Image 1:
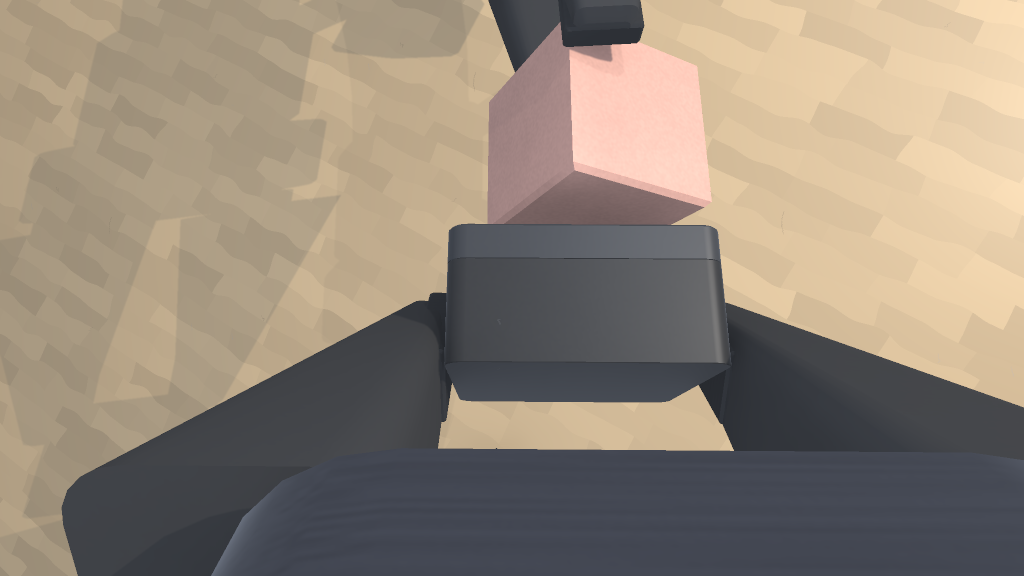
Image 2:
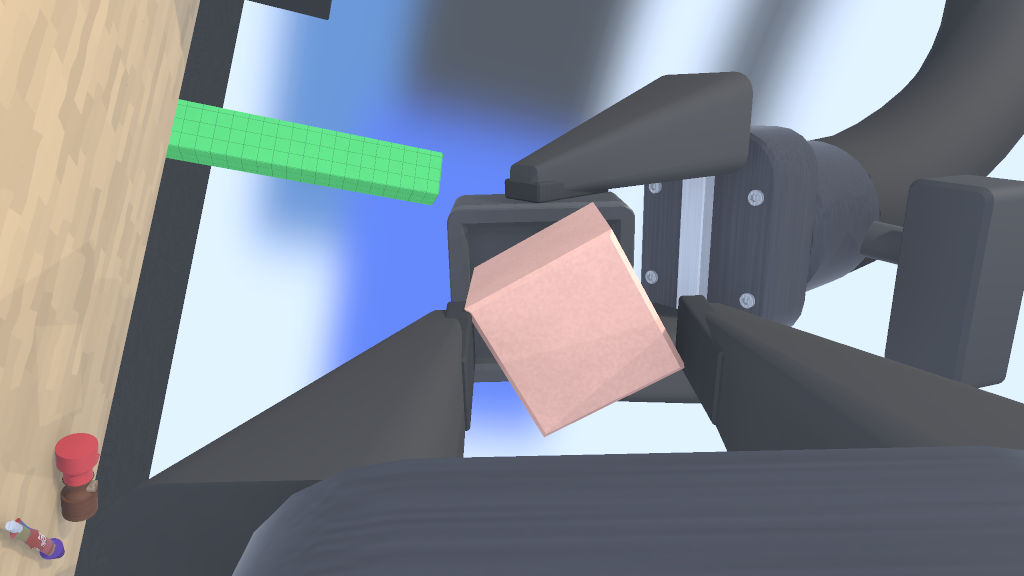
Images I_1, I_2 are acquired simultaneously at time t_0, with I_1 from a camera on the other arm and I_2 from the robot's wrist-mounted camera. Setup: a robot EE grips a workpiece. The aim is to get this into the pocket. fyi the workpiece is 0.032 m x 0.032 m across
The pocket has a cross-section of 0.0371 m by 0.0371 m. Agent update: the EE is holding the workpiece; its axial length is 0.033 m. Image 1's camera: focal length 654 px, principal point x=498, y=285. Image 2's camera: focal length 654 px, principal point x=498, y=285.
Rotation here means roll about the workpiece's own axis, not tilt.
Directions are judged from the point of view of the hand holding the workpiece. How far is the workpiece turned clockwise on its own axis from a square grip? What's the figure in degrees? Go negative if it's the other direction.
-28

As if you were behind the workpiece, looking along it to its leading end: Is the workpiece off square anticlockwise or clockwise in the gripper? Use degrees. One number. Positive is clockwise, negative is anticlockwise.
-28
